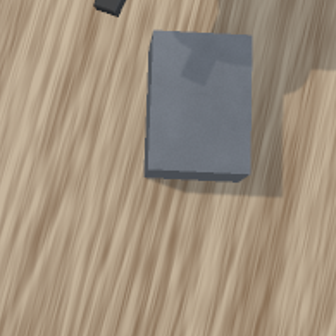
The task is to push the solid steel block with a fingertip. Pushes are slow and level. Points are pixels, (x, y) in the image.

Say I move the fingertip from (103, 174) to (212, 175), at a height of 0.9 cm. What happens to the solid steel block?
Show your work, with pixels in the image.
In the image, it goes mostly right.
The center of mass is at (196, 108).
The push's line passes below the center of mass.
Pushing right, below the center of mass, turns it counterclockwise.
Answer: It slides, and turns counterclockwise by about 45° (seen from above).
